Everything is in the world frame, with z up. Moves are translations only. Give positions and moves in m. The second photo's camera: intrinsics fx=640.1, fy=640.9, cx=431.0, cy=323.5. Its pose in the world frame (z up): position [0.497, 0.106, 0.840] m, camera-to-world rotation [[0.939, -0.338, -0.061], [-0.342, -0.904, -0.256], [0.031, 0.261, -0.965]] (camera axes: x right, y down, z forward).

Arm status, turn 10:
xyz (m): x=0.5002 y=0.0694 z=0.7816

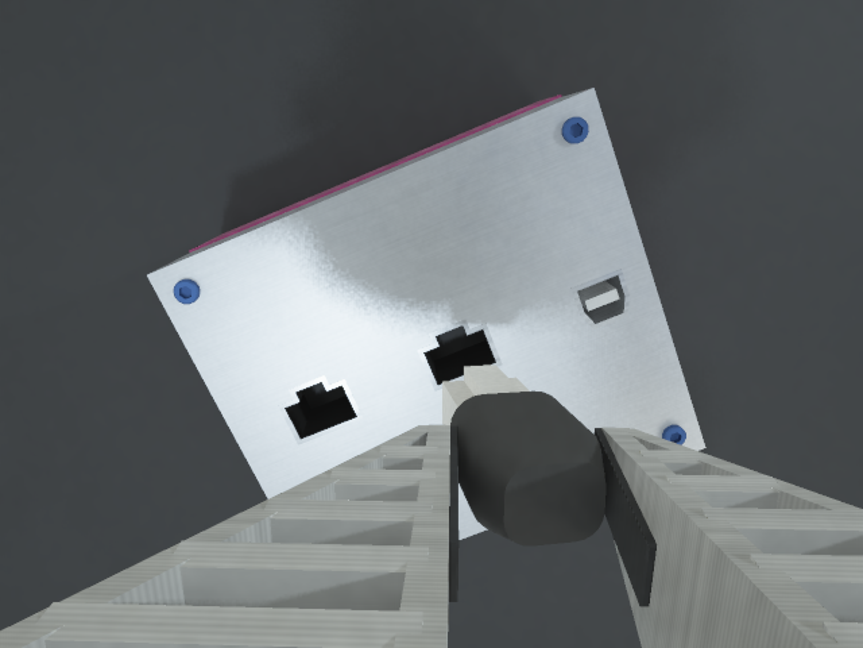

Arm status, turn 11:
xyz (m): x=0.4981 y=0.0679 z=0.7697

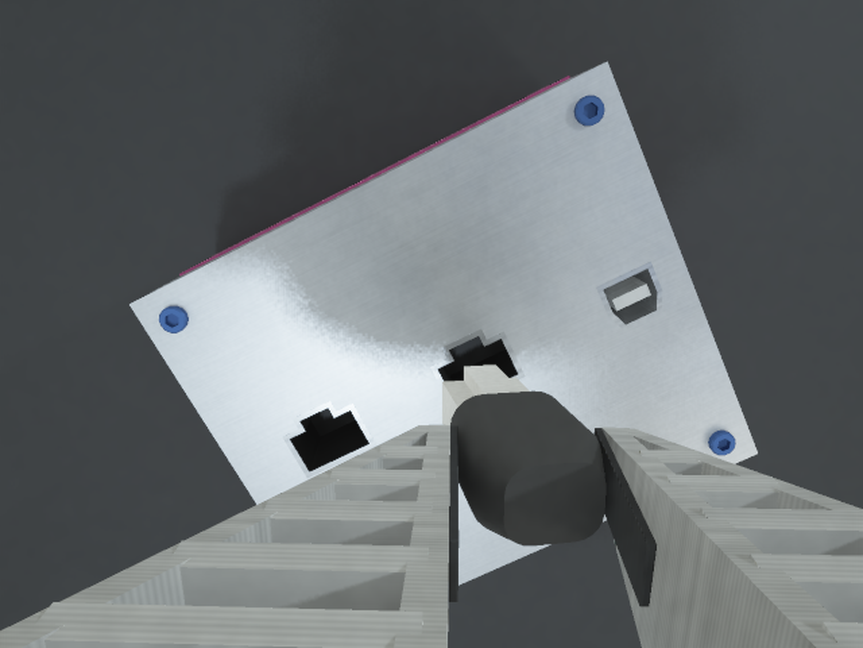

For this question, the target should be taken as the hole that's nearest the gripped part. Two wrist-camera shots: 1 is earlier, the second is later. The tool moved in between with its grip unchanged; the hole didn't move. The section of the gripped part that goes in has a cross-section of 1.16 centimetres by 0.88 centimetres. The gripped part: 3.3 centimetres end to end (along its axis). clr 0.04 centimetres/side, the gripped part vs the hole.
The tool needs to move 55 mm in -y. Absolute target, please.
x=0.4981 y=0.0129 z=0.7697
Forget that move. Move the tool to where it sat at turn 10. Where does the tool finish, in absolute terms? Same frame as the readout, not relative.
x=0.5002 y=0.0694 z=0.7816
